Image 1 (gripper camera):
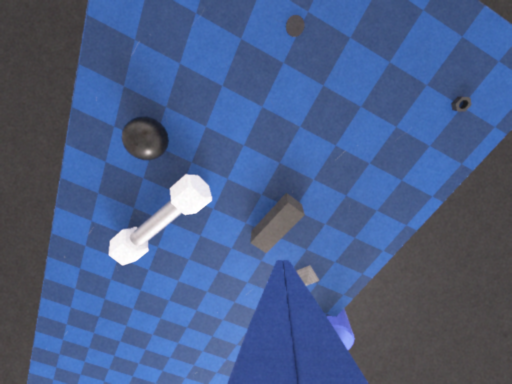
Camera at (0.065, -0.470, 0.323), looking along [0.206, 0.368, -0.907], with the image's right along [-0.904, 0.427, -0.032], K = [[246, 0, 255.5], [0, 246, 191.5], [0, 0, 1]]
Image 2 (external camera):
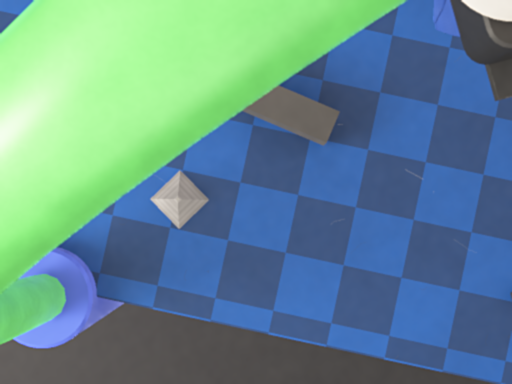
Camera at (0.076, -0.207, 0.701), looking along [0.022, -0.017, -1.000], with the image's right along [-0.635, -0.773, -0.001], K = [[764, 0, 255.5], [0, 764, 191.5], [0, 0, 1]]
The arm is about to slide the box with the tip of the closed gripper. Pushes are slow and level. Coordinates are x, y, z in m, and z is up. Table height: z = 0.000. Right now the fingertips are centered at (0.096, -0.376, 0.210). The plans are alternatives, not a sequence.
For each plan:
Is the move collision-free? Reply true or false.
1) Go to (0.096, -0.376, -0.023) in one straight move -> false
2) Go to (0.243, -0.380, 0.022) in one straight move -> false
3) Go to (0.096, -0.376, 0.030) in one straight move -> true
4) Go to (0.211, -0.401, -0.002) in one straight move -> false
